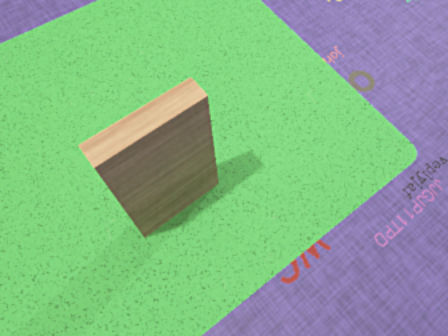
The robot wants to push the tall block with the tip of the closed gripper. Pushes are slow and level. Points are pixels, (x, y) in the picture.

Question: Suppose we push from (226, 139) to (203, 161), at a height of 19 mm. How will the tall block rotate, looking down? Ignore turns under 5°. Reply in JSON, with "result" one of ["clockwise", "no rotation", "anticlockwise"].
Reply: {"result": "no rotation"}
